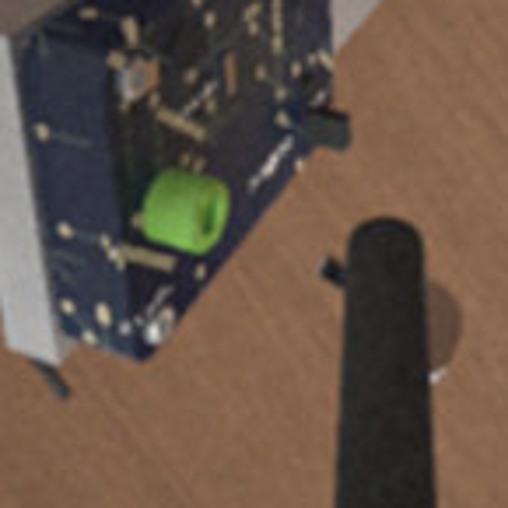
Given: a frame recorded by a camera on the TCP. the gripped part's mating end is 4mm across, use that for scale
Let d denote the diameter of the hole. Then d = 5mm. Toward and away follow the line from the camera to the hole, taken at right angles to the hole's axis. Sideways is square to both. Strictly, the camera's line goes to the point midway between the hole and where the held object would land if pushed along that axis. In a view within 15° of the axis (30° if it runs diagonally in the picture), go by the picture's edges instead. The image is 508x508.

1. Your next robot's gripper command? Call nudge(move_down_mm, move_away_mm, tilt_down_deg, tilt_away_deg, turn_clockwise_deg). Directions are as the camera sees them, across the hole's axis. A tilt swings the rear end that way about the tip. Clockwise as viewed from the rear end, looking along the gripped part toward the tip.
nudge(-2.0, 5.1, -17, -21, 0)
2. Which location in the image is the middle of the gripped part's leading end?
[321, 263]
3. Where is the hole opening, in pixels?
[211, 216]
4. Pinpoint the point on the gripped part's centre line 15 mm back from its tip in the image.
[416, 327]
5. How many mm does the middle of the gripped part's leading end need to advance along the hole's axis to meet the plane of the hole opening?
20 mm
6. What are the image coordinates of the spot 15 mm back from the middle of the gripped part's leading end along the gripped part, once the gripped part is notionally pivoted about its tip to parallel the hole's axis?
[427, 293]
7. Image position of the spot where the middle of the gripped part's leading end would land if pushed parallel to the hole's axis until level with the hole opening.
[191, 226]
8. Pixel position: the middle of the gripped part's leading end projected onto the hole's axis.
[337, 252]
